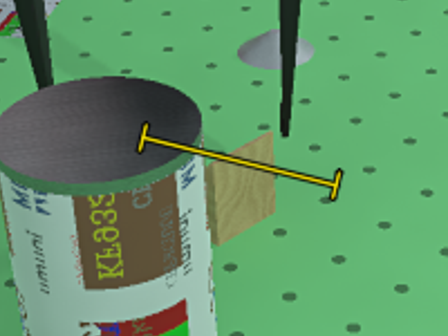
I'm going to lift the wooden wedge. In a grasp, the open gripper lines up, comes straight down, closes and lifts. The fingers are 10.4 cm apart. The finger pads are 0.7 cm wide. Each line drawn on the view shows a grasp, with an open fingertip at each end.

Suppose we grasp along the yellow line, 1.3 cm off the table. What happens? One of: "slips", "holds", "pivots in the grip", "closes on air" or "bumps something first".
closes on air
